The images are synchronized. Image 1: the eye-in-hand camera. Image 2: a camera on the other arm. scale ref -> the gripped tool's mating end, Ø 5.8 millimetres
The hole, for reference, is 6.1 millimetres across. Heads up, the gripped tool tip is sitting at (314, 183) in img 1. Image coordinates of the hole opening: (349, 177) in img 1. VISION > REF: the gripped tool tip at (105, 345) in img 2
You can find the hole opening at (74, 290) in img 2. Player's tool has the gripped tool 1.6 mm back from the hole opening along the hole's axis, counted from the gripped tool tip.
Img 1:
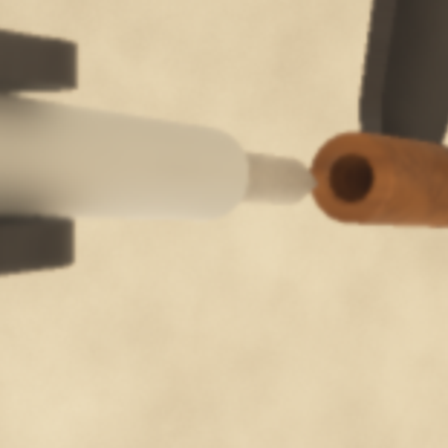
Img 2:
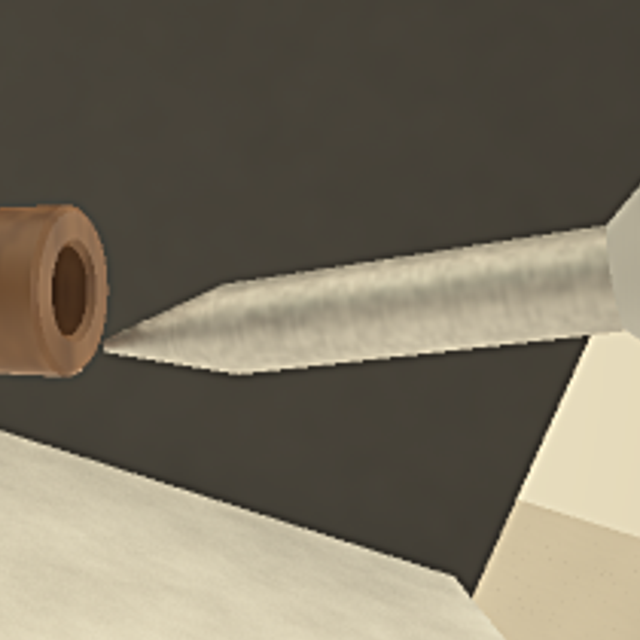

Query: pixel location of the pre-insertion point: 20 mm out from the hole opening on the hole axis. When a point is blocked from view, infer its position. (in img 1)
(263, 169)

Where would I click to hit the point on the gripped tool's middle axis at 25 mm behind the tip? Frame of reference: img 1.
(231, 176)

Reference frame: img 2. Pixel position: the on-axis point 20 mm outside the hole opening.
(394, 291)

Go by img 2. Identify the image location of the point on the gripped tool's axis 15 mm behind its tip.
(336, 315)

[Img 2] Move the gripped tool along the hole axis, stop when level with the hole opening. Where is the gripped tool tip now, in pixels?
(83, 345)

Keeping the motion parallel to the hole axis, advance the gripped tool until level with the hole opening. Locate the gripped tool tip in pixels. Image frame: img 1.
(320, 184)

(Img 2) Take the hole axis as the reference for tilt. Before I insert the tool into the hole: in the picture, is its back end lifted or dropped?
Lifted

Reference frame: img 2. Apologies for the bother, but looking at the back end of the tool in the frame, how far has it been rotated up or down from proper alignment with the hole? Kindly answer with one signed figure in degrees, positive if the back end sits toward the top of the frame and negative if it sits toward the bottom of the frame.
+9°

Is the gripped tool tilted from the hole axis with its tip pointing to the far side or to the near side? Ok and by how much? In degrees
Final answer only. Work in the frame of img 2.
1° to the far side

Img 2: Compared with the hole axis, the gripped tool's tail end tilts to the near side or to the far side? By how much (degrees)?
1° to the near side

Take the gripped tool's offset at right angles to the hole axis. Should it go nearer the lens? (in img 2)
Yes

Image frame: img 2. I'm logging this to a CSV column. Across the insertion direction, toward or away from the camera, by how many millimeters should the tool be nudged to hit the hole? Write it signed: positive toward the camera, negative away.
1.5
